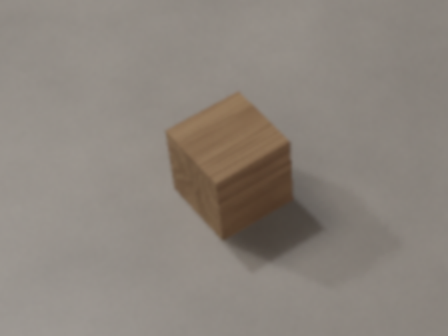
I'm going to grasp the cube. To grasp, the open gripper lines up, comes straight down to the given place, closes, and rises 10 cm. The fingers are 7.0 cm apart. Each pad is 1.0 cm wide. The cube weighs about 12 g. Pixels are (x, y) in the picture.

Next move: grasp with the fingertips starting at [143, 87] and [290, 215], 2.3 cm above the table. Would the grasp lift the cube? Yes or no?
Yes
